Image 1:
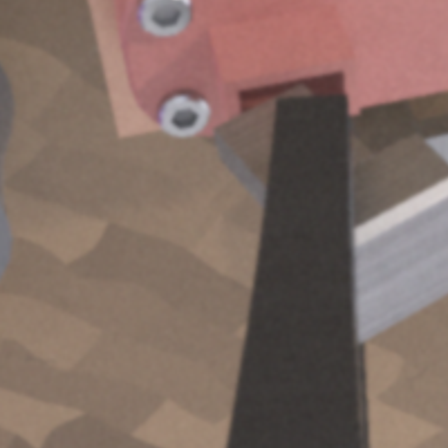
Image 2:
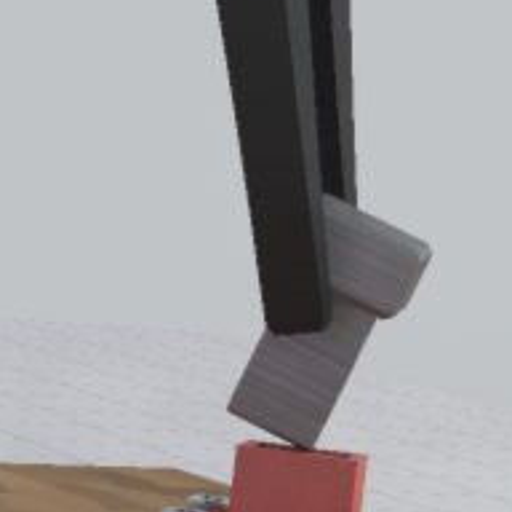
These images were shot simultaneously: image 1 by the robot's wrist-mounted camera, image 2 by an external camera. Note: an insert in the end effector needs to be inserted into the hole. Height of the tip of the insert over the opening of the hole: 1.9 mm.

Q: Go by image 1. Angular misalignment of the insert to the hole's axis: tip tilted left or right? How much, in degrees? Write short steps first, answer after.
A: Tip at x=258, y=118
20 mm back along its center line: x=358, y=225
If it were straight, that would be at x=295, y=244
The difference has a component of 66.4 px right
At about 10.03 px/mm, that's 66.4 / 10.03 = 6.6 mm
Its rear end leans asin(6.6 / 20) = 19° that way, so its tip points left
Answer: Left, 19°
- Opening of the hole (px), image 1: x=293, y=98
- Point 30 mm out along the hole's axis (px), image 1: x=355, y=291
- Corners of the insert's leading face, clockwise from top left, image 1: x=214, y=127, x=296, y=86, x=300, y=110, x=220, y=151
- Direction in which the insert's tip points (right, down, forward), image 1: [-0.53, -0.58, 0.62]
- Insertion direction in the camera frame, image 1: [-0.21, -0.68, 0.71]
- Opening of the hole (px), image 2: x=302, y=450
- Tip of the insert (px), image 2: x=269, y=429
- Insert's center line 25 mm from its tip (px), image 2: x=361, y=242
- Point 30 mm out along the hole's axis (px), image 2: x=332, y=200
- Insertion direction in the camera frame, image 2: [-0.12, 0.99, 0.02]
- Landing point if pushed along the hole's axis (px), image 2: x=267, y=445
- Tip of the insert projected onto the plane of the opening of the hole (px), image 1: x=255, y=107
